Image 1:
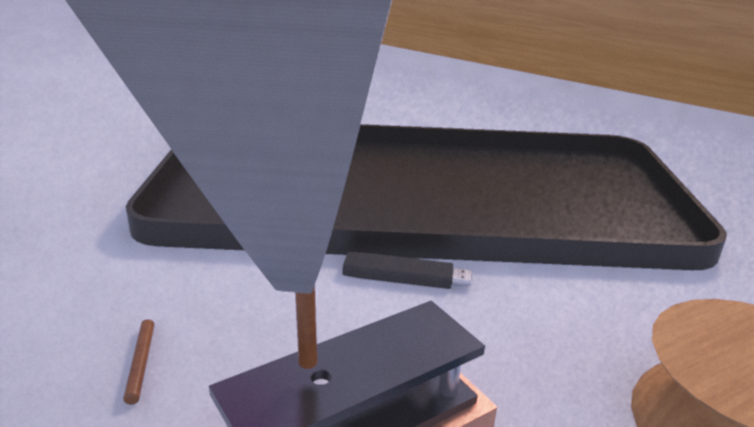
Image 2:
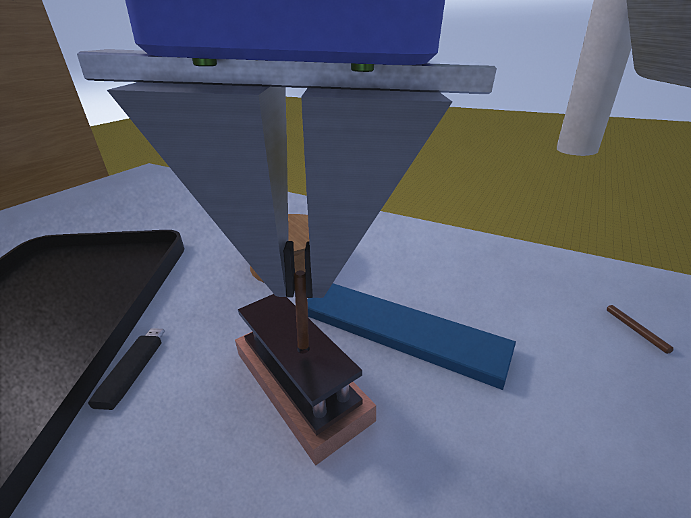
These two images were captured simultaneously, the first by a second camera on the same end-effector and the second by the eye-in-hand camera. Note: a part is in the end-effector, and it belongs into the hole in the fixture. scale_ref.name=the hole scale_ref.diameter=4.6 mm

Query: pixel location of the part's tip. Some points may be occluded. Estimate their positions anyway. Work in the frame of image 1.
(308, 363)
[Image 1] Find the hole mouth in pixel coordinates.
(320, 376)
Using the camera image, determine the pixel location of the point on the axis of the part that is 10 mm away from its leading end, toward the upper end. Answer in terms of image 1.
(306, 330)
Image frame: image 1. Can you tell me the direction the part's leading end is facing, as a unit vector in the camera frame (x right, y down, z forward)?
[-0.03, 0.85, 0.53]
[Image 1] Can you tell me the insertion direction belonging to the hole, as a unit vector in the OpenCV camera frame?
[-0.03, 0.88, 0.47]
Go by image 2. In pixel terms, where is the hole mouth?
(303, 348)
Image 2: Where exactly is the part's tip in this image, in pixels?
(303, 346)
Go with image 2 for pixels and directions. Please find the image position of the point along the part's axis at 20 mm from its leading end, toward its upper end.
(301, 305)
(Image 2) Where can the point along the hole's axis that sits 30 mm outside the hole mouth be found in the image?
(295, 287)
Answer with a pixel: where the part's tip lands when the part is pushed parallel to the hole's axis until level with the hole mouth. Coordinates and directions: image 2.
(304, 354)
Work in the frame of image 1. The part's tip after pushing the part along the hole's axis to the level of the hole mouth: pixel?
(308, 377)
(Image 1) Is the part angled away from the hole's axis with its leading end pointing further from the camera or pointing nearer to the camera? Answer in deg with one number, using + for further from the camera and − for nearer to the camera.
+4
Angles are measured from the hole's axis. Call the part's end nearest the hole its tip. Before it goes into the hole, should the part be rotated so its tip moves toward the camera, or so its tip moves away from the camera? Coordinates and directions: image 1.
It should be rotated so its tip moves toward the camera.
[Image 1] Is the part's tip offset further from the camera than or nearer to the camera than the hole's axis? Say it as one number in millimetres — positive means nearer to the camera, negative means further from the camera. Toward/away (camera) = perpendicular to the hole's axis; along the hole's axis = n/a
+0.1
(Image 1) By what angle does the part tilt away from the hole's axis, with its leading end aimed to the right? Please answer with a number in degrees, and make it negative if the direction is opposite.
+1
